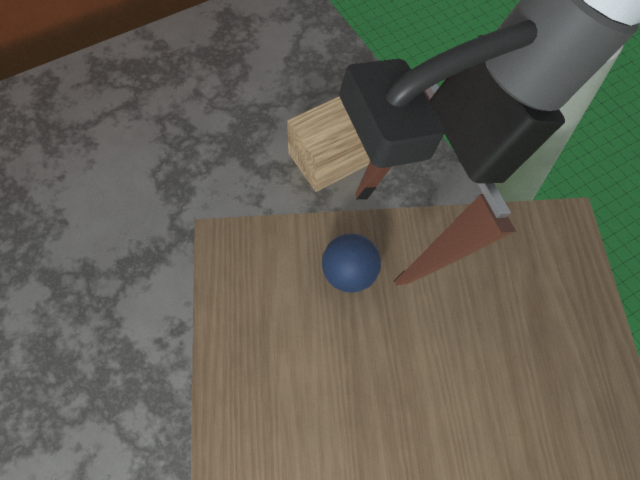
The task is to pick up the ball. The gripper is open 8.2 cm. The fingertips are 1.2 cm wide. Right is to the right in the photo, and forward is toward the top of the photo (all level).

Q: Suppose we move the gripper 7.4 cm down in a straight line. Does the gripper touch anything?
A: Yes
